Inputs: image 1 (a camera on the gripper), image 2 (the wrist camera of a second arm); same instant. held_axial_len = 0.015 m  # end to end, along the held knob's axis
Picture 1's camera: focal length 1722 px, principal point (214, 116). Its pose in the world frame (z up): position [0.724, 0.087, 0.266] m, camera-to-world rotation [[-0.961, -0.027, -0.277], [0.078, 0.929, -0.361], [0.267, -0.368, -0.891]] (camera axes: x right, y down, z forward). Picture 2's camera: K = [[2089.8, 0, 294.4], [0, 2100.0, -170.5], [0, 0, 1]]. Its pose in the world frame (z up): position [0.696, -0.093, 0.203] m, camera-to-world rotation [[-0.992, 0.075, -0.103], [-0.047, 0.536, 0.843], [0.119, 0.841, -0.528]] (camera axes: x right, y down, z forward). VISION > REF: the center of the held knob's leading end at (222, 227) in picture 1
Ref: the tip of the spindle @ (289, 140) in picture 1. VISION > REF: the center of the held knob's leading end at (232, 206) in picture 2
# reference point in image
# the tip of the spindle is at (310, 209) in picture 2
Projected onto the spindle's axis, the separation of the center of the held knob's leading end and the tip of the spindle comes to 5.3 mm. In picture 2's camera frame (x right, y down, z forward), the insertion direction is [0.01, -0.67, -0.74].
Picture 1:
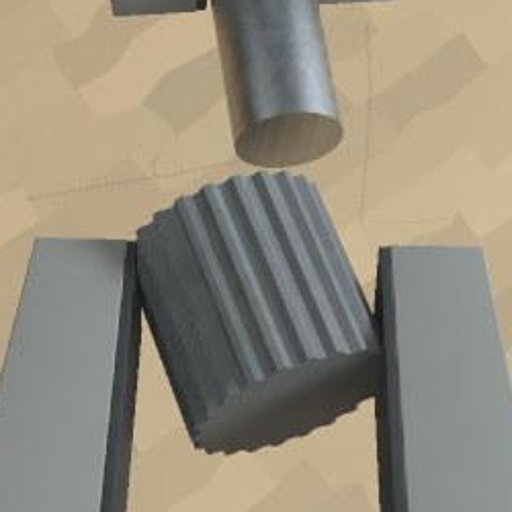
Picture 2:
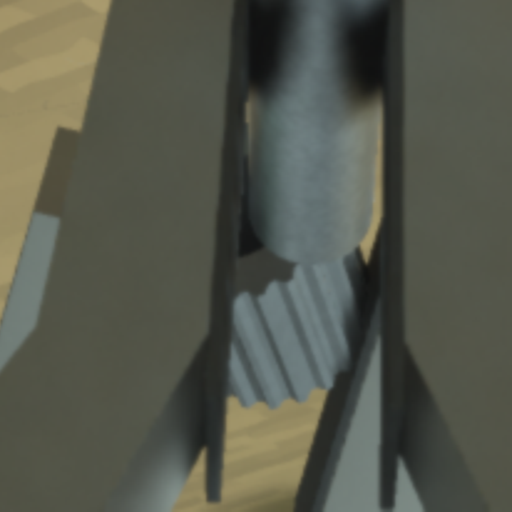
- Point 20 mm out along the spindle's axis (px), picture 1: (332, 383)
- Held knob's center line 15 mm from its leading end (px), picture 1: (293, 402)
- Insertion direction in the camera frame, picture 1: [-0.13, -0.86, 0.50]
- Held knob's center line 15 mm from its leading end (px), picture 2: (274, 314)
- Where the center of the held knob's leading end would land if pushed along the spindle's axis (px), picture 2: (231, 165)
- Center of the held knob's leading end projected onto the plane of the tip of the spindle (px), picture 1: (212, 167)
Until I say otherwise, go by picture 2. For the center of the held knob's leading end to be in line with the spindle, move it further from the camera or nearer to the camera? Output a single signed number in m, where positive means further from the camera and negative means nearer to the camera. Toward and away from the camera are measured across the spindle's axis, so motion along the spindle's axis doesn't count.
-0.0035
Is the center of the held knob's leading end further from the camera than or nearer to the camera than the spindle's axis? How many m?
Further, 0.0035 m
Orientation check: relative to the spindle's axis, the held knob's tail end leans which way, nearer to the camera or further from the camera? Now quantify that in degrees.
Nearer, 2°
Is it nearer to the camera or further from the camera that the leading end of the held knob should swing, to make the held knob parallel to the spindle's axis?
Nearer
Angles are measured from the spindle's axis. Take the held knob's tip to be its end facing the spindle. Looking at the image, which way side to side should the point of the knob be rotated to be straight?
Right
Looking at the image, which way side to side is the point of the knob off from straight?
Left
